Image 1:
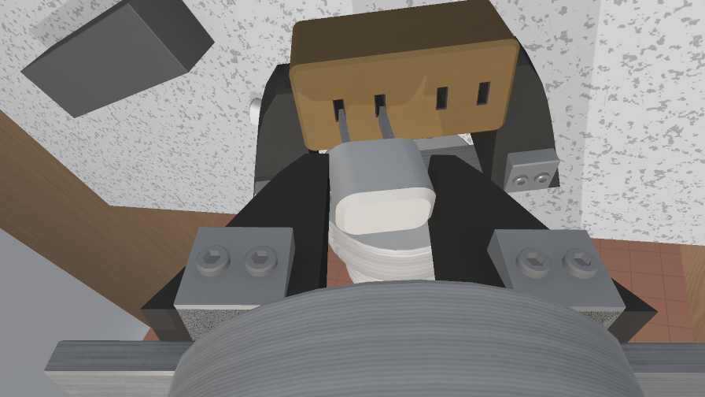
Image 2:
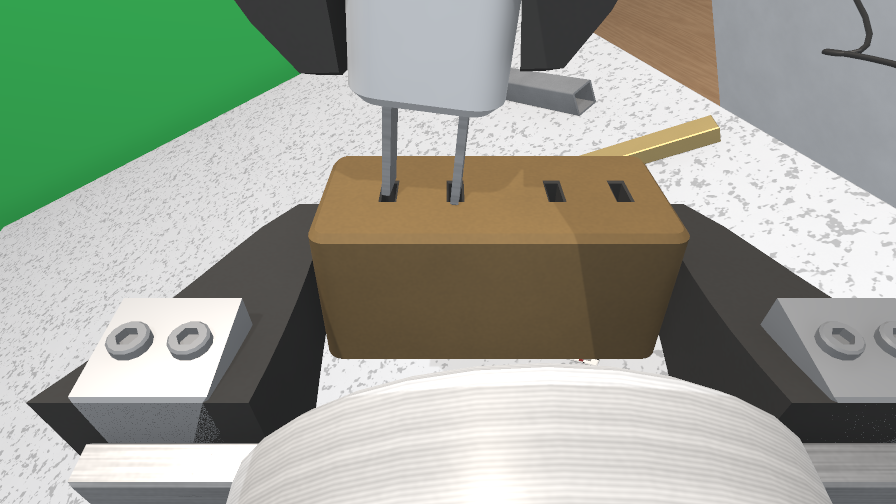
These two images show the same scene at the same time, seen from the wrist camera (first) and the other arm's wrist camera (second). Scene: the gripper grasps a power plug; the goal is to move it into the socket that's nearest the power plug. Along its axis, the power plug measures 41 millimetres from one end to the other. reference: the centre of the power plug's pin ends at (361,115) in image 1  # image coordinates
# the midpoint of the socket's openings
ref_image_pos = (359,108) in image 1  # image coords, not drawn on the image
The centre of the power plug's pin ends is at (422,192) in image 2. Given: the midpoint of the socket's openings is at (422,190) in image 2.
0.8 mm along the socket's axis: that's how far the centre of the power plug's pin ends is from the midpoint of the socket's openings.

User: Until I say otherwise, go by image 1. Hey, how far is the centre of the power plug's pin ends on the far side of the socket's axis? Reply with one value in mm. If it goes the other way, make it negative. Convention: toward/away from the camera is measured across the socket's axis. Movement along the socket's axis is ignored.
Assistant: 2.0
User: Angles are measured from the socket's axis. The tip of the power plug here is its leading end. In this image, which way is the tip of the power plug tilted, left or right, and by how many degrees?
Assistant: Left, 5 degrees
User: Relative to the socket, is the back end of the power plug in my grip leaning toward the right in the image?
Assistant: Yes
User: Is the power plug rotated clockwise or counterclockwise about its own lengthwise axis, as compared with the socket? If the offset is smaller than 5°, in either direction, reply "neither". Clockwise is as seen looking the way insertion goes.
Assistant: Clockwise
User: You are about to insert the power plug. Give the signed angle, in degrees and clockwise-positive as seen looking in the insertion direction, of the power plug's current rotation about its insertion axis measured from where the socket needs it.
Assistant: +7°
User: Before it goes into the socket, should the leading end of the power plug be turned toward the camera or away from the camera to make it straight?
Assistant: away
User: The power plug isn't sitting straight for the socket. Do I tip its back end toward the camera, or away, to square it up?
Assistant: Toward
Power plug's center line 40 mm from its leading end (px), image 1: (386,214)
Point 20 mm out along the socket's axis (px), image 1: (365,150)
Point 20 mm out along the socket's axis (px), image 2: (419,88)
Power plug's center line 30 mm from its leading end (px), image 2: (432,27)
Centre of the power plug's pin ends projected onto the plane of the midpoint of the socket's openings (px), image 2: (422,196)
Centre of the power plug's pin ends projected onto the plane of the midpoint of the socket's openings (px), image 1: (360,113)
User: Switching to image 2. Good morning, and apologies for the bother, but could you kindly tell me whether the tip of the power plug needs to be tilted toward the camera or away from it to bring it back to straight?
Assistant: Toward
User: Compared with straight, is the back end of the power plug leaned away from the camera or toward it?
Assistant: Toward the camera
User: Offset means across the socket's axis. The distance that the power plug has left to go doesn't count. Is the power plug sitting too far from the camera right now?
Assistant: No
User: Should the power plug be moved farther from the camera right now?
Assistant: Yes
